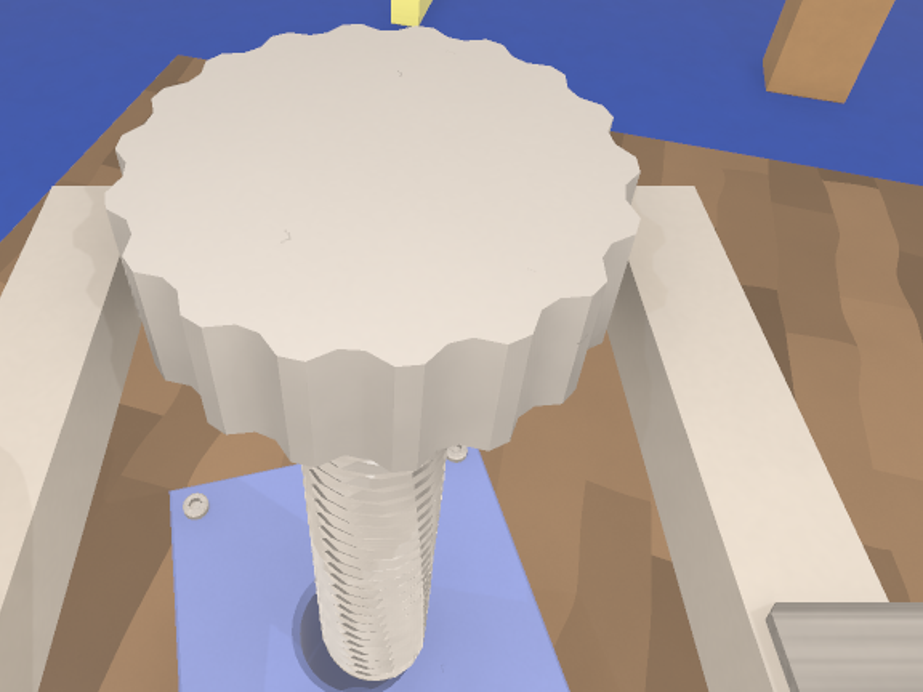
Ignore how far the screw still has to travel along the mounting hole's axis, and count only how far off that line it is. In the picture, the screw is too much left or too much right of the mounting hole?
Too much right
